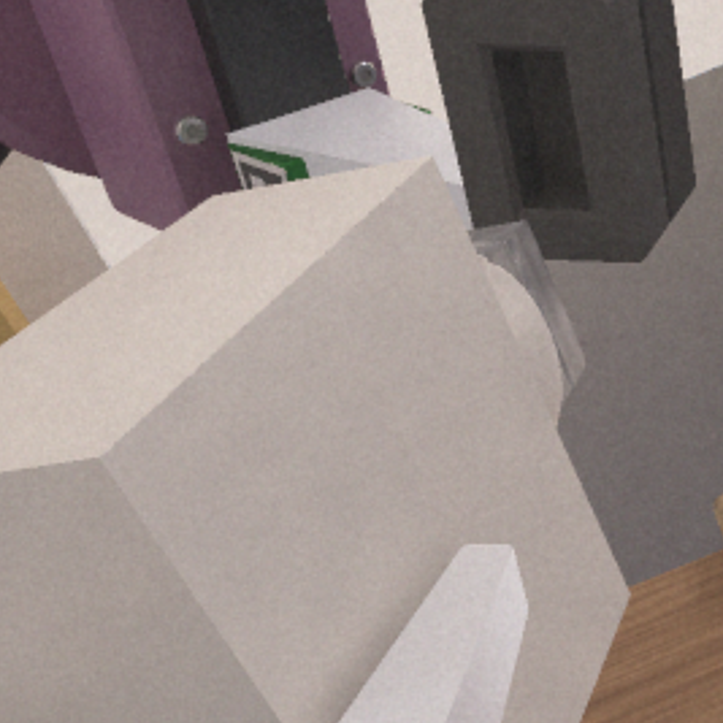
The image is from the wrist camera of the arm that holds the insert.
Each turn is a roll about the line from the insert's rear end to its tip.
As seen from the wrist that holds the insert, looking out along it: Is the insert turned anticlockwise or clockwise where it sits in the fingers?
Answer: Anticlockwise

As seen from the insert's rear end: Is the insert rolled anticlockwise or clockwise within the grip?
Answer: Anticlockwise

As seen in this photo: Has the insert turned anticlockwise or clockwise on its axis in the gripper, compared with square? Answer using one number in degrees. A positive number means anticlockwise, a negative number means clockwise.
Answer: 11
